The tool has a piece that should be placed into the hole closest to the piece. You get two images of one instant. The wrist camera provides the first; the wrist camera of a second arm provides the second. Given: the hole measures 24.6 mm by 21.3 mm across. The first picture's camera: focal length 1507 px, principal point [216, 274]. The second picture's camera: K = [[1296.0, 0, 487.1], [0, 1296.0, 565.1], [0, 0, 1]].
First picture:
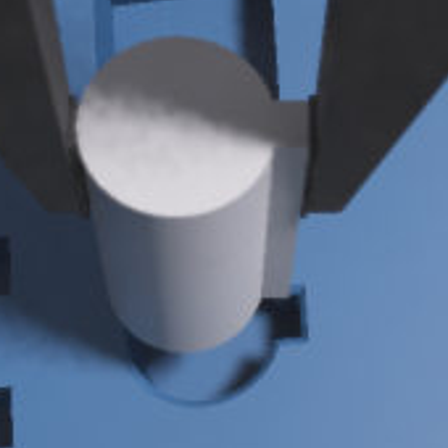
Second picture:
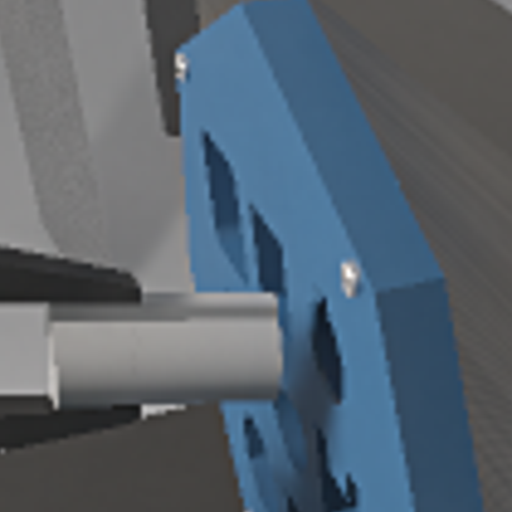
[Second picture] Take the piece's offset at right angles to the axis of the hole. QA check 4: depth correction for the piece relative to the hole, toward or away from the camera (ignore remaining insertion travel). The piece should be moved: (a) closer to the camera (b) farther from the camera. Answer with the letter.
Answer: a
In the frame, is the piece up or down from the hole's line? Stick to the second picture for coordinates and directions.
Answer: It's up from the line in the frame.
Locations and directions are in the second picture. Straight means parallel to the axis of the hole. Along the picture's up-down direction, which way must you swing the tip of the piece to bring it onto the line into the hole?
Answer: Upward
